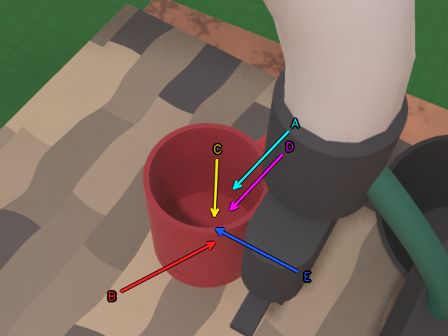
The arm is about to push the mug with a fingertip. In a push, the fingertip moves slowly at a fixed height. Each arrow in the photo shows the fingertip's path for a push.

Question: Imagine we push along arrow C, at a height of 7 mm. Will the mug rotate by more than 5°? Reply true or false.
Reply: false
